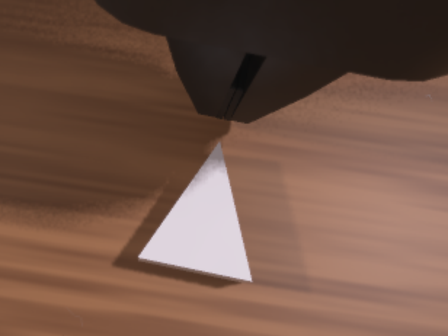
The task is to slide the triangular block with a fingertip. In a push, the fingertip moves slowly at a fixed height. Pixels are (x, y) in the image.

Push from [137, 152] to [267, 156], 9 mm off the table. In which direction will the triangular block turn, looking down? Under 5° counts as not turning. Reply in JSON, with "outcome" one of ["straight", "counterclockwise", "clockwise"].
{"outcome": "clockwise"}
